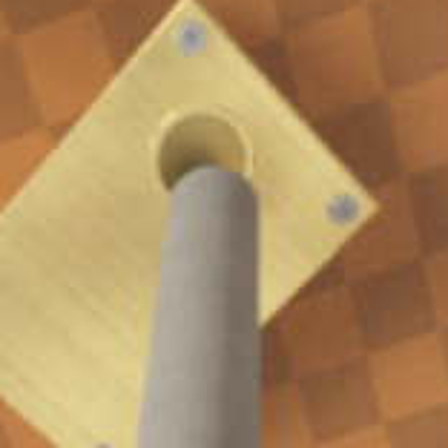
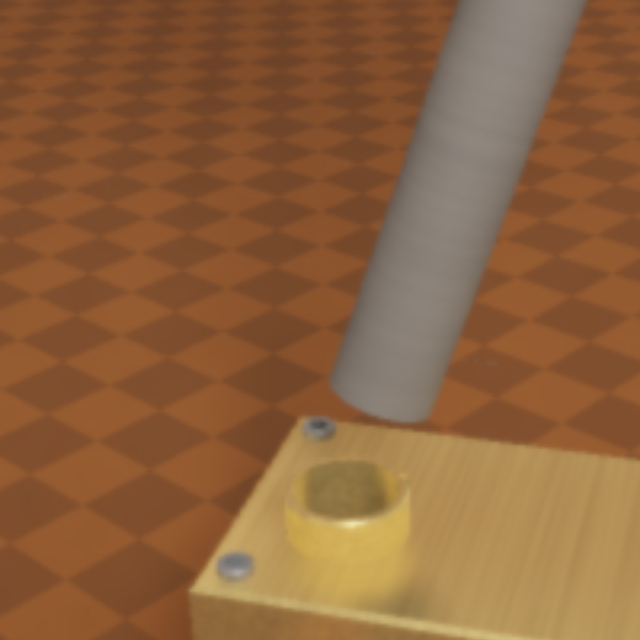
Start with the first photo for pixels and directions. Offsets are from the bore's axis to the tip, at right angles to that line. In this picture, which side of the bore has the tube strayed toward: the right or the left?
It has strayed toward the right.
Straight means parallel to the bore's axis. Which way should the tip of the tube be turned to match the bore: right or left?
Left
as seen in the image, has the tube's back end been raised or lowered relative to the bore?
it's been lowered.
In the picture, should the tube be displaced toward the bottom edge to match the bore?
No
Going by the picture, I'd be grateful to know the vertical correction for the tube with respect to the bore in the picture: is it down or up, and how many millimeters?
Up, 7.0 mm
